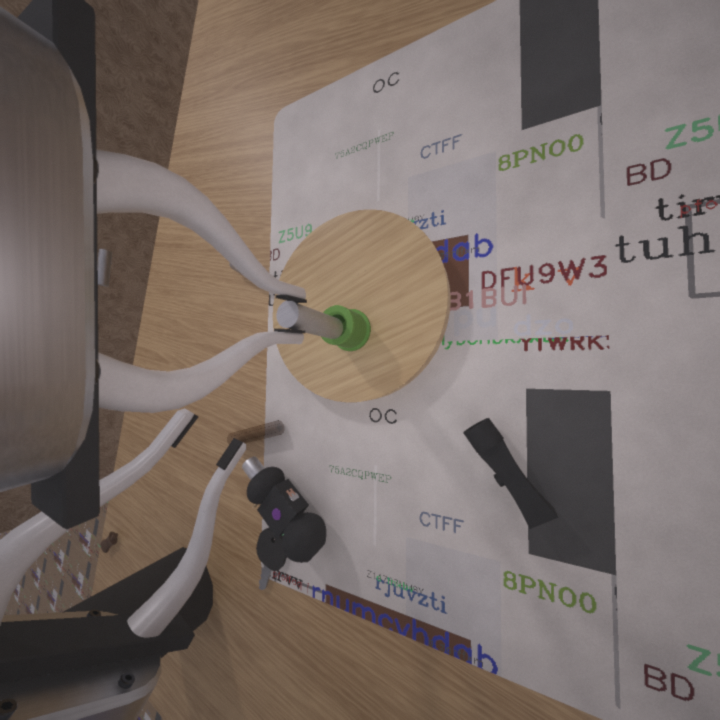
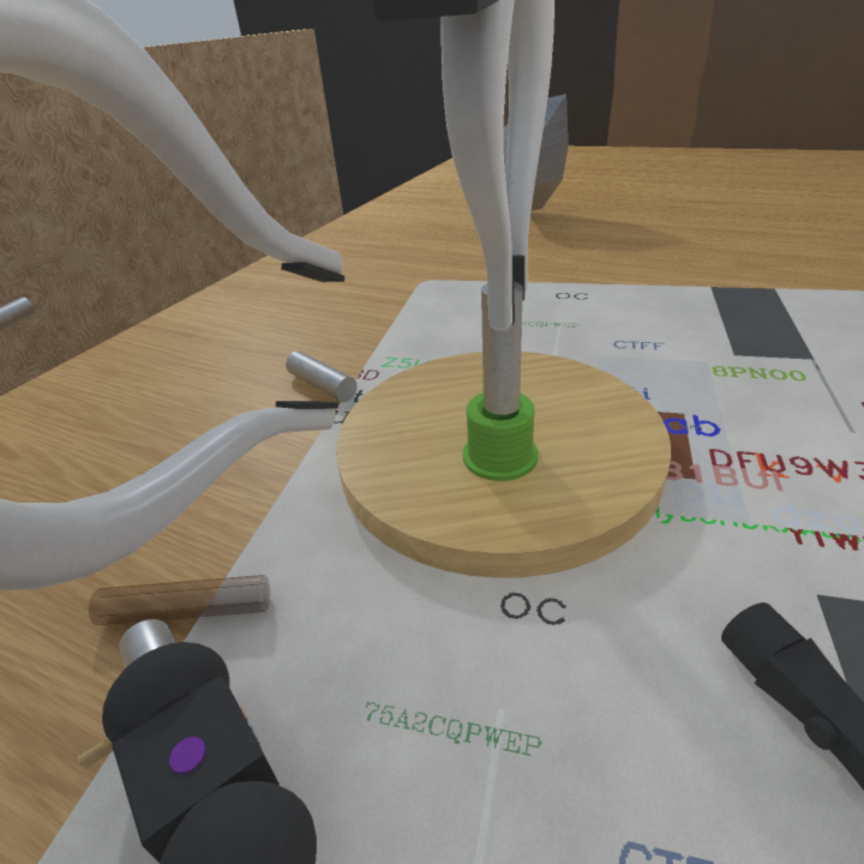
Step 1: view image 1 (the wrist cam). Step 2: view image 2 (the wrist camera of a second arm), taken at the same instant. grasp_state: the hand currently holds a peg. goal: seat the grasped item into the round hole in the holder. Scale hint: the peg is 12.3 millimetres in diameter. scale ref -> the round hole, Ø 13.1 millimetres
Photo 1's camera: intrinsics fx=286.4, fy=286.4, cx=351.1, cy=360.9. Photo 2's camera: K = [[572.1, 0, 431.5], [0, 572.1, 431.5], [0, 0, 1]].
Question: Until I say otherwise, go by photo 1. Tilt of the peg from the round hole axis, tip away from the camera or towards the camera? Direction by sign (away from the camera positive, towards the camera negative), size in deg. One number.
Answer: 0

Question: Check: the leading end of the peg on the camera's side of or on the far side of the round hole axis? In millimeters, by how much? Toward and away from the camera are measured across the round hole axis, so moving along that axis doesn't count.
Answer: Camera's side, 1.7 mm

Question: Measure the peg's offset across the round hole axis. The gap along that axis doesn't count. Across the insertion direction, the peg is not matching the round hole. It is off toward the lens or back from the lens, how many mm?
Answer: Toward the lens, 1.7 mm.
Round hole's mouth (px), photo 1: (334, 324)
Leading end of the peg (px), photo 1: (333, 328)
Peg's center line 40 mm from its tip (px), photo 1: (289, 314)
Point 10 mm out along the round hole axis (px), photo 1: (325, 321)
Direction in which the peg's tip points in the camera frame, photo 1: [0.44, 0.05, 0.90]
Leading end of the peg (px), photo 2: (501, 404)
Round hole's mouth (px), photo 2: (500, 407)
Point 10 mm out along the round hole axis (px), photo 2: (500, 382)
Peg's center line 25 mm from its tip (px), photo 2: (501, 337)
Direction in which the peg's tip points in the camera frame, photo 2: [0.07, 0.80, 0.59]
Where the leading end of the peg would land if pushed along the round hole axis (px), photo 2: (501, 411)
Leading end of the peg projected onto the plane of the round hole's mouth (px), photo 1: (336, 329)
